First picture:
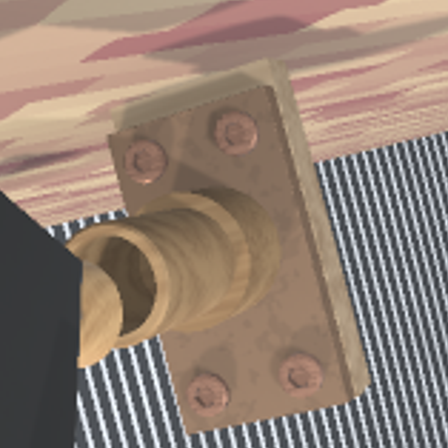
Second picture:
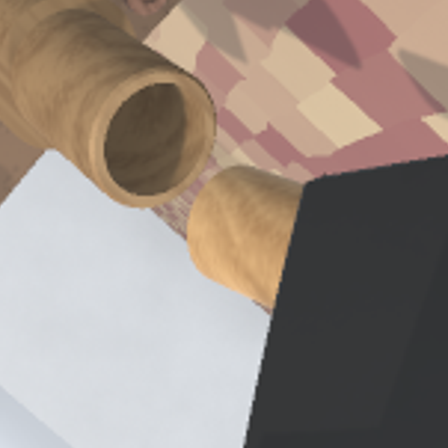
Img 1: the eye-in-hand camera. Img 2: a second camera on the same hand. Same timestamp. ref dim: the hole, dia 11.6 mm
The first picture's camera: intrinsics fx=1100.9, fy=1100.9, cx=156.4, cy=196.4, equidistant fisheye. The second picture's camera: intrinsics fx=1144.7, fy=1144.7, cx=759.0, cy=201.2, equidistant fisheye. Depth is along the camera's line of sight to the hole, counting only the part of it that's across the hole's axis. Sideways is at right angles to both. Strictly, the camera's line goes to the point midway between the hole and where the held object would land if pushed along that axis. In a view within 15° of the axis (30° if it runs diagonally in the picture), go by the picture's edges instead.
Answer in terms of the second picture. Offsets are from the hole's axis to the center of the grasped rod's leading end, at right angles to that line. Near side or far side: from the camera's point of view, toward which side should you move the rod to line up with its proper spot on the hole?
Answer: Near side
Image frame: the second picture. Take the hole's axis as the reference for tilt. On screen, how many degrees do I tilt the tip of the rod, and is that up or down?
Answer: 10°, up
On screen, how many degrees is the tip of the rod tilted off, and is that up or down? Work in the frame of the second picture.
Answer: 10°, down
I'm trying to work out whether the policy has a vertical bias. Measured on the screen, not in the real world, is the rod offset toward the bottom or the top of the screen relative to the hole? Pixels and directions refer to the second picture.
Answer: Bottom
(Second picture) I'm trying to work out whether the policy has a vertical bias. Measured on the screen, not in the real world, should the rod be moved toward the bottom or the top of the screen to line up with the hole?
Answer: Top
